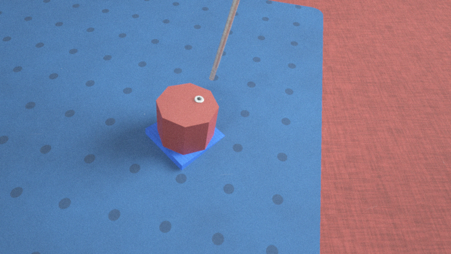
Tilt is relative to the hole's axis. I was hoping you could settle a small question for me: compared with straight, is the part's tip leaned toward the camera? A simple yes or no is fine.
Yes
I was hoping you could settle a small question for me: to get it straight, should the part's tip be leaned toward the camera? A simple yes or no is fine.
No
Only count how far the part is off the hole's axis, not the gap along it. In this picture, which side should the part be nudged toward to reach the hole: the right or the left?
It should be nudged toward the left.
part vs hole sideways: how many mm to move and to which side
7 mm, left
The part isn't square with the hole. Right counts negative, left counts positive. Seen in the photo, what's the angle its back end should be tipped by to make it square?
8°
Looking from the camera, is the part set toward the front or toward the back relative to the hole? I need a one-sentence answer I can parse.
It is set toward the front.
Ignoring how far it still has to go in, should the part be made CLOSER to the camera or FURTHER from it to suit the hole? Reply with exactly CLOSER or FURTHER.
FURTHER
